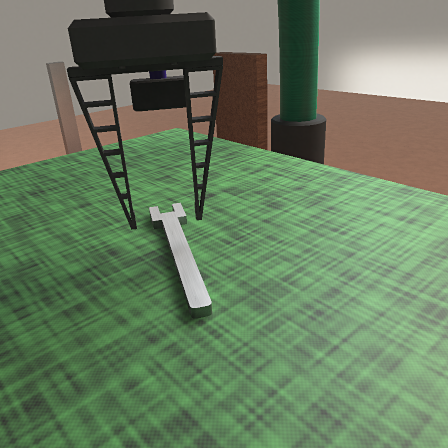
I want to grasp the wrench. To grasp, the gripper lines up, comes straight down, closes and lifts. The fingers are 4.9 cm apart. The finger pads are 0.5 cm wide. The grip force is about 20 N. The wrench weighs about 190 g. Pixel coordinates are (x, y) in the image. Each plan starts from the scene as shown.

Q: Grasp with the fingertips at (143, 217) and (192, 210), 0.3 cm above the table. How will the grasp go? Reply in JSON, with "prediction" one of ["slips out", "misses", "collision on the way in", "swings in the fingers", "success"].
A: {"prediction": "success"}

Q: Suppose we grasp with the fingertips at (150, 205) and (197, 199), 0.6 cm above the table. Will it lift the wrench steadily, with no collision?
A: No.

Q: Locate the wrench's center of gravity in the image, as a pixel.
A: (178, 244)

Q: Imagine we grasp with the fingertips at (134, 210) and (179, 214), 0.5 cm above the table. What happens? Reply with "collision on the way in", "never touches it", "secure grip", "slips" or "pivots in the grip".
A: collision on the way in

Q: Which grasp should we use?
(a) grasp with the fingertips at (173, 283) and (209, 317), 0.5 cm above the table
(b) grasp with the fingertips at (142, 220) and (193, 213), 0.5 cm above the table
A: (b)

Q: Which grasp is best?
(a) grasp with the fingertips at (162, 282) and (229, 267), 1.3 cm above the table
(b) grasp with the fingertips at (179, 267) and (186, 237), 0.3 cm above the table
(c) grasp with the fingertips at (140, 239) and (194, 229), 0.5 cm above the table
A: (c)
